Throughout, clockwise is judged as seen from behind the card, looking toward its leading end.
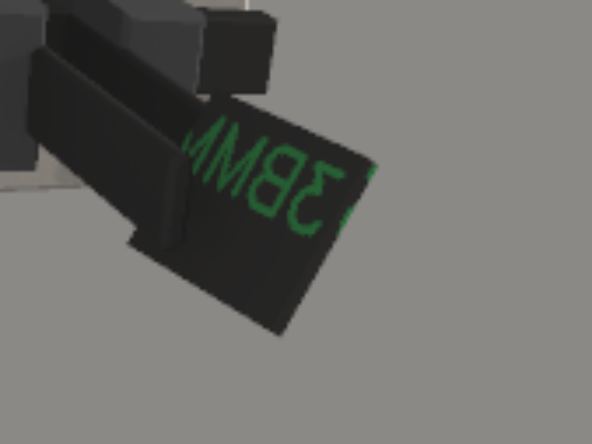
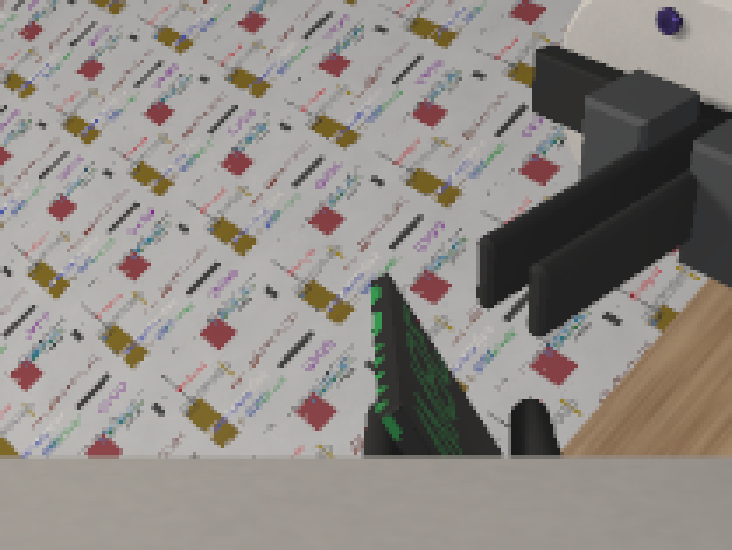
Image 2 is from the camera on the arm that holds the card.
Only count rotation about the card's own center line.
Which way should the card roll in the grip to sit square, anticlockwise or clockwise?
clockwise

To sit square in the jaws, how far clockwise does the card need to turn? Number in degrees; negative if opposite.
30
